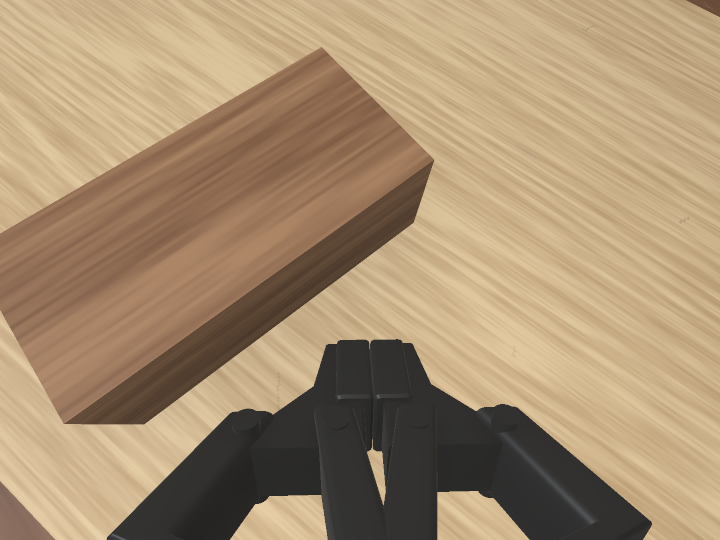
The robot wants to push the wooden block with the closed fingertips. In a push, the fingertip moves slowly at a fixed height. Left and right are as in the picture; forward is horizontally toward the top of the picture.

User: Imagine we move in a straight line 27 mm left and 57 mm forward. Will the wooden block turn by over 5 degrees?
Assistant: Yes.
